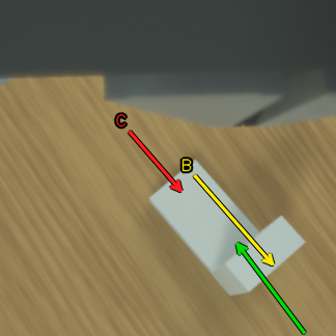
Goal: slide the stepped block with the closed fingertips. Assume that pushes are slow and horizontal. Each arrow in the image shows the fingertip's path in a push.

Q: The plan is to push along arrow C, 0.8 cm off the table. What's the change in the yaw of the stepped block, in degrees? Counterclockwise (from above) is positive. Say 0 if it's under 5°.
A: 0
